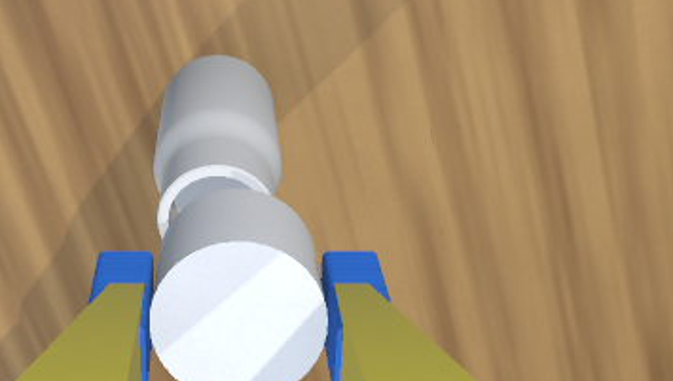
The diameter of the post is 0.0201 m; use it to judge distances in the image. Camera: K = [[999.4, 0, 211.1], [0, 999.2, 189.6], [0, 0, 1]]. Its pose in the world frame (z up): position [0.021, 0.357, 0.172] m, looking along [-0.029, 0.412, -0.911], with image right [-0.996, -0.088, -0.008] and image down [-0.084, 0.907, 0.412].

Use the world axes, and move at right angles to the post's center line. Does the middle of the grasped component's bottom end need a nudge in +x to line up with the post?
Yes
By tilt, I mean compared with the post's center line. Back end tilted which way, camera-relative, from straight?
Toward the camera.
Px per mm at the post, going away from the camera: 5.3
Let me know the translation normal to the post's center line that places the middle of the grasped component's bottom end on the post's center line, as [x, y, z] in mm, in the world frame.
[3.4, -2.0, 0.0]
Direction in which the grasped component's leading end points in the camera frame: [0.01, -0.33, 0.94]
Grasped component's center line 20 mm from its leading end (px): (238, 317)
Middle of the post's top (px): (217, 221)
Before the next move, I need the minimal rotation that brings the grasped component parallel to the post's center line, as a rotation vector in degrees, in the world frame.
[-5, -1, 0]
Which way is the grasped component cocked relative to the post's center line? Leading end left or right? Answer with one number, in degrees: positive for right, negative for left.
0
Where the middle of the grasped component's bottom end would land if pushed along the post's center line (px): (236, 233)
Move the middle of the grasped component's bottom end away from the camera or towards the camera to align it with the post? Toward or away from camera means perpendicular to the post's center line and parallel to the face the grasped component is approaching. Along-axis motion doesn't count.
Towards
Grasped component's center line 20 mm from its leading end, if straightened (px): (238, 328)
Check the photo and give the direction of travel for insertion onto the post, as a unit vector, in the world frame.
[0.00, 0.00, -1.00]
